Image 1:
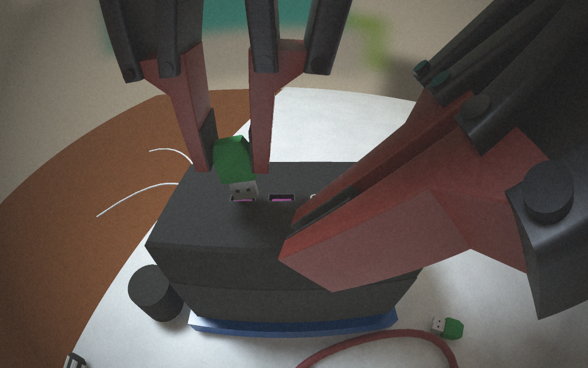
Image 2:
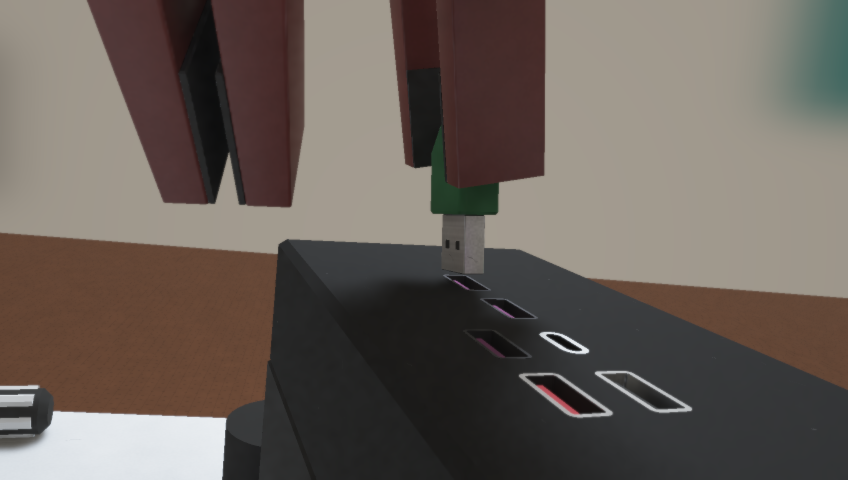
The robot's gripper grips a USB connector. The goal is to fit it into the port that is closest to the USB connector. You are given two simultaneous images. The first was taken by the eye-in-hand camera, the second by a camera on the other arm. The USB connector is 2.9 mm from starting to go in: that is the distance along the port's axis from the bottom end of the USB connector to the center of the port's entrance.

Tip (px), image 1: (246, 196)
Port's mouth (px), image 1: (243, 197)
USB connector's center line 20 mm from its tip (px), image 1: (235, 162)
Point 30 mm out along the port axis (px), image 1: (234, 144)
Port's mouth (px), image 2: (466, 282)
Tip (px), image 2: (461, 272)
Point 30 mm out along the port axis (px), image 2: (483, 141)
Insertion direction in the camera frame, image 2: [-0.11, 0.98, 0.16]
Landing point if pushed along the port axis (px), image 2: (460, 285)
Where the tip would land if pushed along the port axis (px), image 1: (247, 201)
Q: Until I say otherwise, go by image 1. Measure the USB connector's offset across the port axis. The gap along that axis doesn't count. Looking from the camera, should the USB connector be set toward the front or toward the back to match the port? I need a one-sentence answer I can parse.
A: It should be set toward the back.
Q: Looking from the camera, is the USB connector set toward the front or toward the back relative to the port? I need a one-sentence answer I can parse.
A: It is set toward the front.
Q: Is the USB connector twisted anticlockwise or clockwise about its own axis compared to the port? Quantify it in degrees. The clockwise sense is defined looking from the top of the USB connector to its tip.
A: 0°
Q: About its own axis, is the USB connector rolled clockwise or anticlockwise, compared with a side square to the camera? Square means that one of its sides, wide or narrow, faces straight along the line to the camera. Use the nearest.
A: Clockwise
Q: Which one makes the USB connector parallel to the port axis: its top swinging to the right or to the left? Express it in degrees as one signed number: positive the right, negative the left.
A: 9
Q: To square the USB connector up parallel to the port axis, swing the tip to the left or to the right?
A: Left
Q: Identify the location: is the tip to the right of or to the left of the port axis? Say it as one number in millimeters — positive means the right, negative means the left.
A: 2
